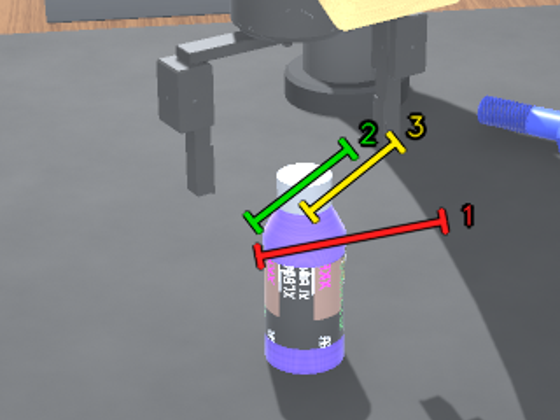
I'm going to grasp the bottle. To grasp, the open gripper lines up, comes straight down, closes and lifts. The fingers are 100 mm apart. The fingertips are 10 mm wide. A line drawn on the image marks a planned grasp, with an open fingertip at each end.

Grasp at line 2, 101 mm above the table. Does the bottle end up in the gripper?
Yes.
